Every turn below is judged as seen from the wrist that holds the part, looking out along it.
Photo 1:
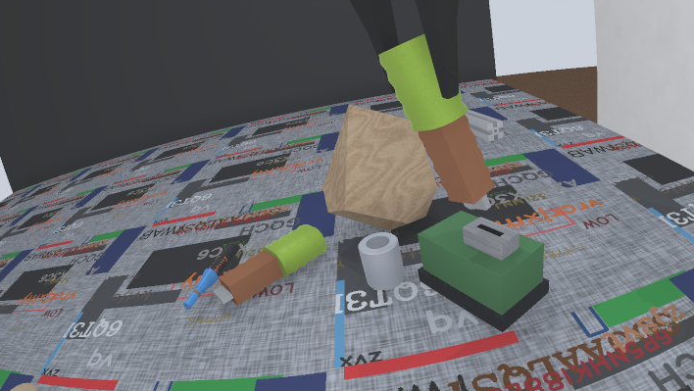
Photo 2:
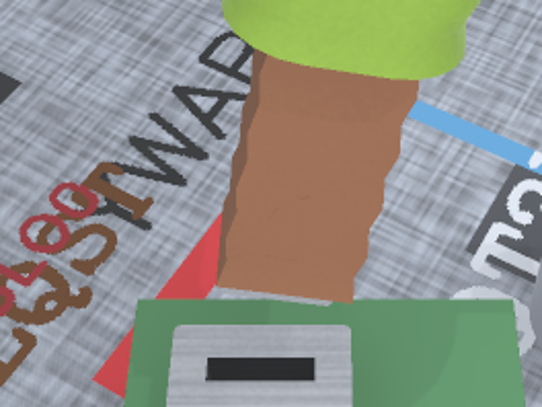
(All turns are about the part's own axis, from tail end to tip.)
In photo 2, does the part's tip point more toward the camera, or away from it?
away
